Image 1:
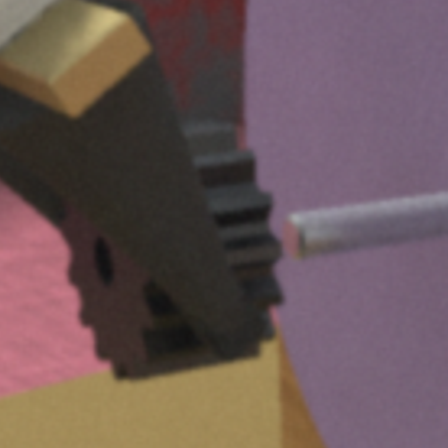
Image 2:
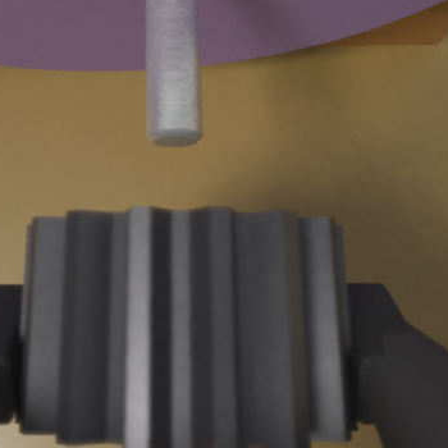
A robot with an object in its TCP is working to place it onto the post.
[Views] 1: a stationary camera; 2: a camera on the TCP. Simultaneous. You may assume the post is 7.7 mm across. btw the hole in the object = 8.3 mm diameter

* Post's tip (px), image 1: [290, 237]
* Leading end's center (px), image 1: [231, 241]
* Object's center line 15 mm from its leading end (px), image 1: [147, 254]
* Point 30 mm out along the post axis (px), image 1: [126, 261]
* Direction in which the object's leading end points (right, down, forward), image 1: [0.88, -0.23, 0.42]
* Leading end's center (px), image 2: [182, 227]
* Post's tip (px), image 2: [174, 141]
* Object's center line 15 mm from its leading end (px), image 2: [183, 353]
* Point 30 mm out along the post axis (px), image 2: [178, 385]
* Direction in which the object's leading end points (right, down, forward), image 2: [0.01, -0.94, 0.33]
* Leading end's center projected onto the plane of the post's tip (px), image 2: [181, 139]
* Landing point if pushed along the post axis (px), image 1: [293, 232]
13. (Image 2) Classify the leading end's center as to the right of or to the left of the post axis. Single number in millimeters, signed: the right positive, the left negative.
1
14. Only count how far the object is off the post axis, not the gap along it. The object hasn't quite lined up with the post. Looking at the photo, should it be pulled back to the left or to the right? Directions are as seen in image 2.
It should be pulled back to the left.
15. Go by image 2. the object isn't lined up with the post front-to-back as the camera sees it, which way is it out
forward, toward the camera
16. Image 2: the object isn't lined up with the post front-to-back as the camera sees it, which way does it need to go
back, away from the camera
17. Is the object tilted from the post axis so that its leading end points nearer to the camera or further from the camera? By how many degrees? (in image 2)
1° nearer
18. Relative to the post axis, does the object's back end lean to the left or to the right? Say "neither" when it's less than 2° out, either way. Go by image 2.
neither
